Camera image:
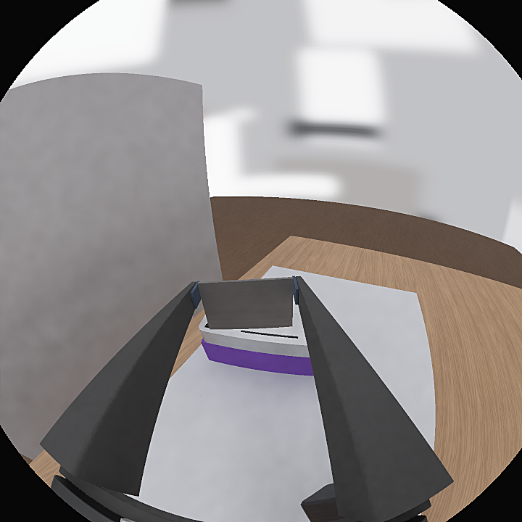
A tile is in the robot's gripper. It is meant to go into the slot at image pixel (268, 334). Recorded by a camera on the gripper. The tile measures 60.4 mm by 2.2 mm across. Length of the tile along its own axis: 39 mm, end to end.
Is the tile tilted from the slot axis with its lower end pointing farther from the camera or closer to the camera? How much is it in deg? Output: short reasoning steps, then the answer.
Lower end at (250, 328)
30 mm back along its center line: (245, 292)
If it were straight, that would be at (245, 295)
The difference has a component of 2.9 px farther from the camera
At about 0.95 px/mm, that's 2.9 / 0.95 = 3.1 mm
Its top leans asin(3.1 / 30) = 6° that way, so its lower end points closer to the camera
Answer: closer, 6°
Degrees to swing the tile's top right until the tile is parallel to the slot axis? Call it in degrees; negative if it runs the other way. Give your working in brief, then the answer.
Lower end at (250, 328)
30 mm back along its center line: (245, 292)
If it were straight, that would be at (245, 295)
The difference has a component of 0.1 px left
At about 1.58 px/mm, that's 0.1 / 1.58 = 0.1 mm
Its top leans asin(0.1 / 30) = 0° that way
Answer: 0
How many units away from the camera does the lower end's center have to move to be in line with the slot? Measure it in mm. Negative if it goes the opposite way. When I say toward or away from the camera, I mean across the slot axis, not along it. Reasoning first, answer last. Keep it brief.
Lower end at (250, 328), slot at (268, 334)
Gap along the axis ≈ 53.0 mm
Pushed straight in, it lands at (256, 366)
Its miss has a component of 30.2 px closer to the camera
Scale that way ≈ 0.8 px/mm
Offset = 30.2 / 0.8 = 37.8 mm
Answer: 37.8
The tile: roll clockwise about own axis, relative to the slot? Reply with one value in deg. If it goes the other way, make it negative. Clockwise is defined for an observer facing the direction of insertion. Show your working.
Across its lower end, its midline runs from (210, 328) to (291, 325)
Matched to the slot, that would run from (213, 323) to (291, 331)
So it's rolled about 12° counterclockwise
Answer: -12
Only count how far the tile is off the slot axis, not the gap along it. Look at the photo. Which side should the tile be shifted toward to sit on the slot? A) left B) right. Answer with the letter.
B
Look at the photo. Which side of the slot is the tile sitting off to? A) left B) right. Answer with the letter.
A
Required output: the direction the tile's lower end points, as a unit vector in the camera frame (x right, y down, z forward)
[0.05, 0.92, 0.39]
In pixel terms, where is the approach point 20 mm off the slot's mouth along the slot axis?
(268, 321)
